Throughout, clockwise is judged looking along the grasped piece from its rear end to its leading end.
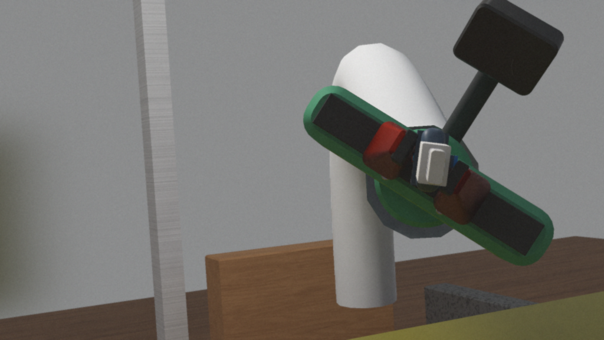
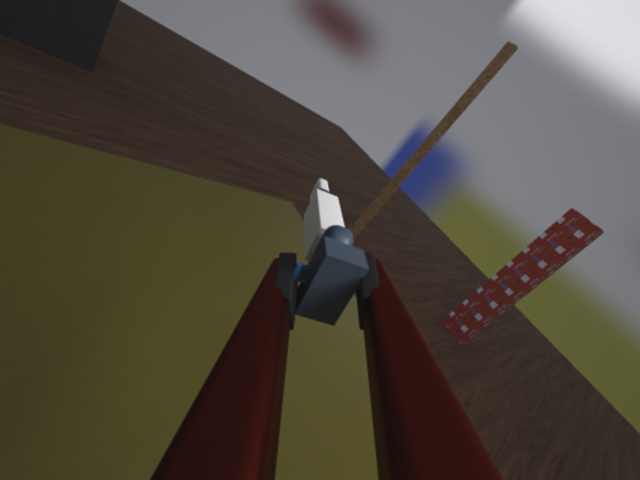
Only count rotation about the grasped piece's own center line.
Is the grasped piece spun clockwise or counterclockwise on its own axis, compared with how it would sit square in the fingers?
Clockwise
